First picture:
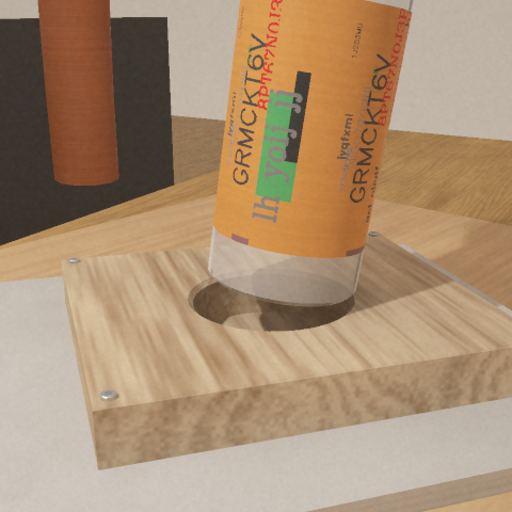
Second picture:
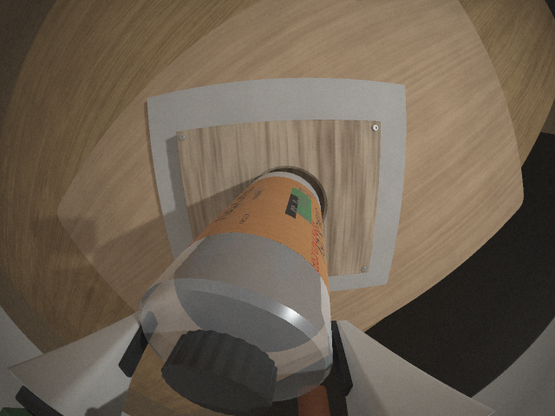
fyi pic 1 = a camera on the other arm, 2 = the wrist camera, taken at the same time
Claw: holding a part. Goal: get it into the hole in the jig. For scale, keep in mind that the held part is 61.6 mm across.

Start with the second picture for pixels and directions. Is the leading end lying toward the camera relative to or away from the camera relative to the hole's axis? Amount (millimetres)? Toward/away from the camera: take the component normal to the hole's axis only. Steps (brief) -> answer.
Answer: The second picture: leading end at (281,209), hole at (285,207)
The first picture: leading end at (281,280), hole at (271,296)
Let g be the gap along the axis, d the offset away from the second picture's camera, and s the offset to the right in the second picture
s ≈ -3.9 mm
In the second picture it looks 1.1 mm out along the axis: 0.33 g + 0.94 d + 0.03 s = 1.1
In the first picture it looks 6.8 mm out along the axis: 0.93 g + 0.35 d - 0.13 s = 6.8
Solving: g = 7.2 mm, d = -1.2 mm
Answer: toward, 1.2 mm
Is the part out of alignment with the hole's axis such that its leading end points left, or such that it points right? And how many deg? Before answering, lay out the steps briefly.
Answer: Leading end at (281,209)
50 mm back along its center line: (271,238)
If it were straight, that would be at (282,238)
The difference has a component of 11.7 px left
At about 1.7 px/mm, that's 11.7 / 1.7 = 6.9 mm
Its rear end leans asin(6.9 / 50) = 8° that way, so its leading end points right
Answer: right, 8°
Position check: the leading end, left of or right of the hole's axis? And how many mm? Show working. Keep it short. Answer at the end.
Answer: Leading end at (281,209), hole at (285,207)
Gap along the axis ≈ 7.3 mm
Pushed straight in, it lands at (281,206)
Its miss has a component of 4.8 px left
Scale that way ≈ 1.22 px/mm
Offset = 4.8 / 1.22 = 3.9 mm
Answer: left, 3.9 mm
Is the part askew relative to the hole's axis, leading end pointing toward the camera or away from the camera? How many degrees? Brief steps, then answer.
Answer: Leading end at (281,209)
50 mm back along its center line: (271,238)
If it were straight, that would be at (282,238)
The difference has a component of 0.9 px toward the camera
At about 1.51 px/mm, that's 0.9 / 1.51 = 0.6 mm
Its rear end leans asin(0.6 / 50) = 1° that way, so its leading end points away from the camera
Answer: away, 1°
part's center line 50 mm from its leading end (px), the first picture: (301,159)
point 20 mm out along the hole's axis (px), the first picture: (272,251)
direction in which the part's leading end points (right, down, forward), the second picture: [0.13, -0.33, 0.93]
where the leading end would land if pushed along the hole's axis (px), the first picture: (281,296)
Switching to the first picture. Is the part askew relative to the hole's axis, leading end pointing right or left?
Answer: left
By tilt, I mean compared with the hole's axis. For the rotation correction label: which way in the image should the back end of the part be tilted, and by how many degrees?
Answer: Left, 8°
